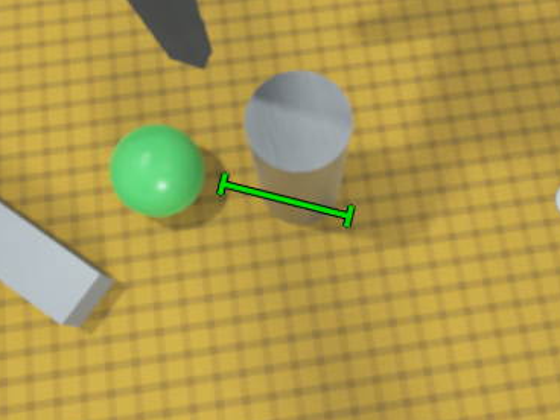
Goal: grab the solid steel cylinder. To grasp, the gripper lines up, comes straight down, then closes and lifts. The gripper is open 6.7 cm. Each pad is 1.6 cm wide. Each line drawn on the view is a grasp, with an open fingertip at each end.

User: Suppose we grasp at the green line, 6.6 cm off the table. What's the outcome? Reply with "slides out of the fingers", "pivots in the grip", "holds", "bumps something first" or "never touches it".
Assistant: slides out of the fingers
